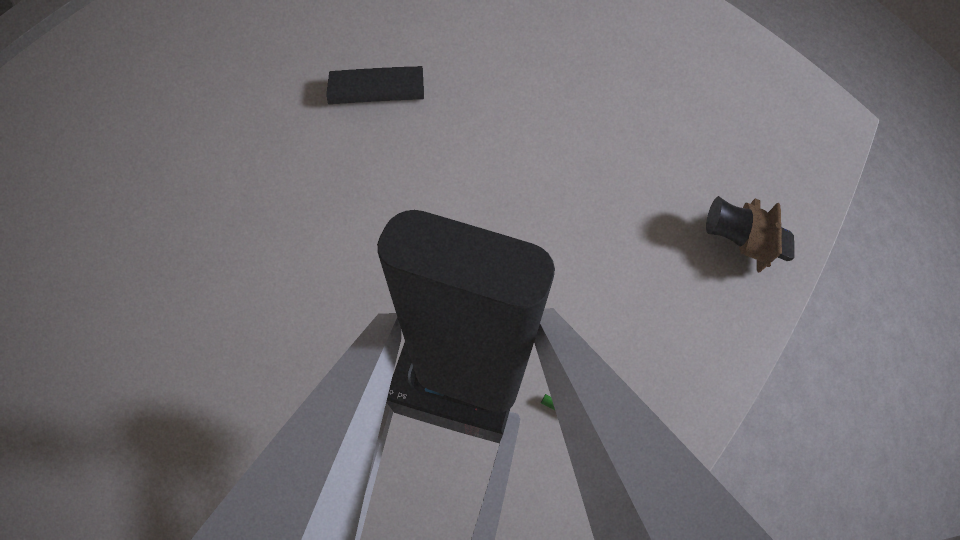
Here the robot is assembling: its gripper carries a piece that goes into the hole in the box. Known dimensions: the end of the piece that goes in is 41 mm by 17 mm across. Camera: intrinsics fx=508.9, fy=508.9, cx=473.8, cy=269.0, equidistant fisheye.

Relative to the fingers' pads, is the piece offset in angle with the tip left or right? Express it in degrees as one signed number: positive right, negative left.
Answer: 0
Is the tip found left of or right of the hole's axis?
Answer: right
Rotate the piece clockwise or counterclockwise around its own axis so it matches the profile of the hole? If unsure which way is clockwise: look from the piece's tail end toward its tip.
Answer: counterclockwise
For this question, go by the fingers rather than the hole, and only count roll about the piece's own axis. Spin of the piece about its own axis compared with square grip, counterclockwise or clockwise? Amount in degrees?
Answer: 22 deg clockwise
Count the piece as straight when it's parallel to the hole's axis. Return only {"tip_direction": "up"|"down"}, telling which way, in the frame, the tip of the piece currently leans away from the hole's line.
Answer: {"tip_direction": "down"}
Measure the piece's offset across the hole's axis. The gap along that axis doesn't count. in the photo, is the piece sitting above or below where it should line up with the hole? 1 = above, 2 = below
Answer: 2
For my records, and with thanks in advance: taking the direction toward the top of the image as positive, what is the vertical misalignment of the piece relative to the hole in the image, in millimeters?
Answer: -7.5 mm
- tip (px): (467,381)
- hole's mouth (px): (456,381)
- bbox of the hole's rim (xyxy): [409, 354, 504, 409]
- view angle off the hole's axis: 15 deg
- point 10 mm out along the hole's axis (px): (456,375)
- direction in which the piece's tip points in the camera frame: [-0.01, 0.49, 0.87]
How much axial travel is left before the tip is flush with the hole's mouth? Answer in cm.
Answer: Unclear from nearly end-on: about 2.10 to 4.60 cm. A side view would help.
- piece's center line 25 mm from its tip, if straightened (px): (466,363)
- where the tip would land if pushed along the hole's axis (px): (467,397)
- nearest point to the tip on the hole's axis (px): (454,363)
